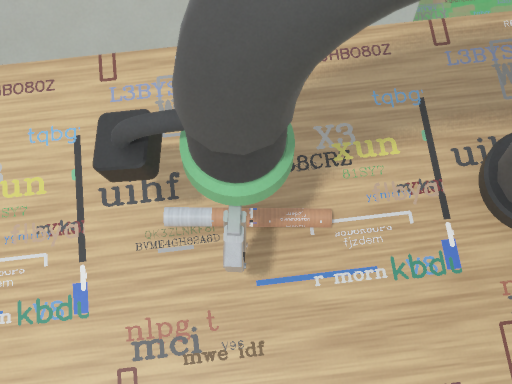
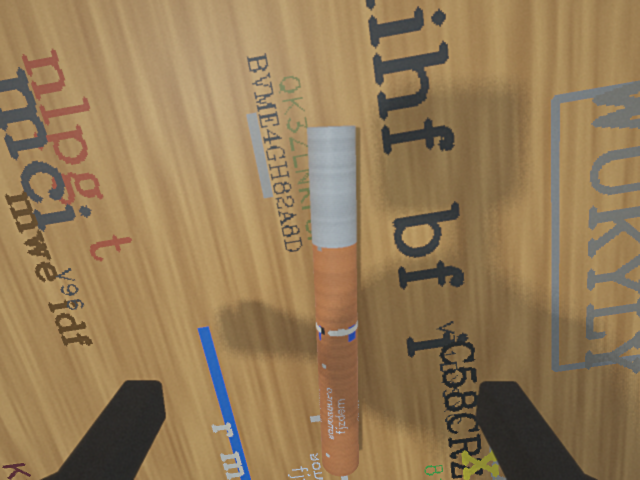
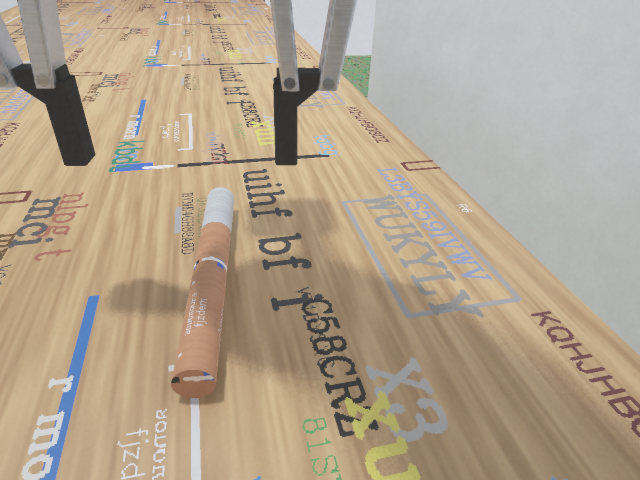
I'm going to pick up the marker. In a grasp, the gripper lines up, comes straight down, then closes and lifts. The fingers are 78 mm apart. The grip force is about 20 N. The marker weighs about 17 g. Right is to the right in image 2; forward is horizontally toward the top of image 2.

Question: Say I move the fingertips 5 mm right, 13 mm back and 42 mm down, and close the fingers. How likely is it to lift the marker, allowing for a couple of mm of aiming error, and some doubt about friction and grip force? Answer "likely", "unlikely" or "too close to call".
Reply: unlikely
